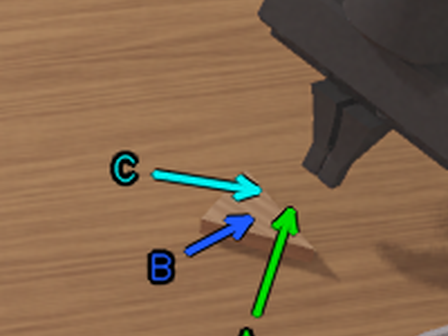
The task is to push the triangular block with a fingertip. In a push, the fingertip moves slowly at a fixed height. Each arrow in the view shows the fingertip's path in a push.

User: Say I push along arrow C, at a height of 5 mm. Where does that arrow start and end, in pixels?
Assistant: From (156, 174) to (256, 190)

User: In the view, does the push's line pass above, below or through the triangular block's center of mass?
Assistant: Above it

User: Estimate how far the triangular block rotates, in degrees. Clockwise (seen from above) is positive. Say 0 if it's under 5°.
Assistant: 40
